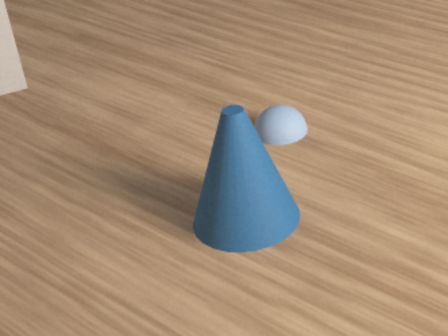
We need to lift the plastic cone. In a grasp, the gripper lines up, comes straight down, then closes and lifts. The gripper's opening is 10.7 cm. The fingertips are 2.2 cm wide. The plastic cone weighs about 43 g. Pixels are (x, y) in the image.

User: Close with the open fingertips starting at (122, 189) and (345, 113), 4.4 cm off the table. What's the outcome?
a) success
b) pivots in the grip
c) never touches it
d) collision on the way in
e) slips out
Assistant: a
